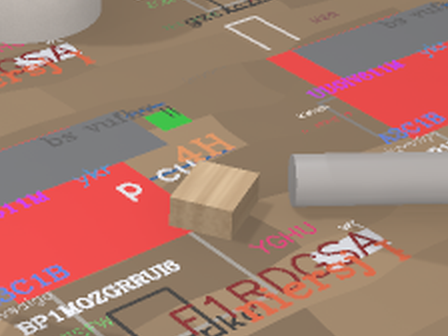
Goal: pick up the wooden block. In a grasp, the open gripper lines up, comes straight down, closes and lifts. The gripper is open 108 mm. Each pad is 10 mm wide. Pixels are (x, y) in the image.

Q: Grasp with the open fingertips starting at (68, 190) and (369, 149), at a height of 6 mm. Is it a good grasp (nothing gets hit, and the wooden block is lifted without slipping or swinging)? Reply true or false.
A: false
